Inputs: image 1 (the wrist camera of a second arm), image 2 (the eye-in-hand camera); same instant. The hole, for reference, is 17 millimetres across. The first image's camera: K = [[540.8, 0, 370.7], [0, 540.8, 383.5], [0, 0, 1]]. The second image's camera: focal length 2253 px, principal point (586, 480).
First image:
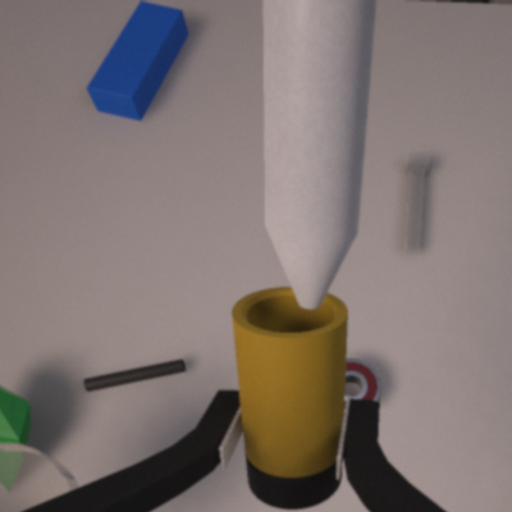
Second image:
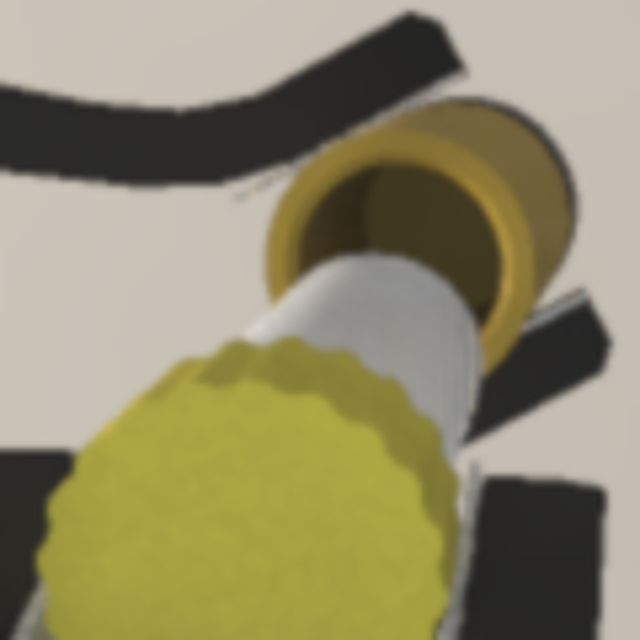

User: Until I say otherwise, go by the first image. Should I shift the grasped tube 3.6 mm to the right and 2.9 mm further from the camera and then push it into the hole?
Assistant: Not yet. That move goes the wrong way. Swing the grasped tube's back end 2.3 degrees to the left and 2.6 degrees nearer to the camera, pivoting on its leading end. Shift the grasped tube 3.6 mm to the left and 2.9 mm further from the camera. Then guide it straight in.
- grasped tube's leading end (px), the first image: (309, 304)
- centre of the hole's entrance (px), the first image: (290, 310)
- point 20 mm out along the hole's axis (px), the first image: (287, 204)
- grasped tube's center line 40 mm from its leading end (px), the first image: (318, 55)
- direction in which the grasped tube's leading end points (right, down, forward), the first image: [-0.09, 0.86, 0.51]
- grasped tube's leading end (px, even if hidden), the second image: (393, 329)
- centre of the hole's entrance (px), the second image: (398, 267)
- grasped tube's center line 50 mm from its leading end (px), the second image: (307, 472)
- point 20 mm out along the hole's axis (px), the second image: (354, 306)
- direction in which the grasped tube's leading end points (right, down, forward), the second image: [0.02, -0.23, 0.97]
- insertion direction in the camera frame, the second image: [0.08, -0.23, 0.97]
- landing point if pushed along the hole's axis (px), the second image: (398, 324)
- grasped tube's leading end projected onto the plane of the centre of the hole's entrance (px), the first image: (309, 316)
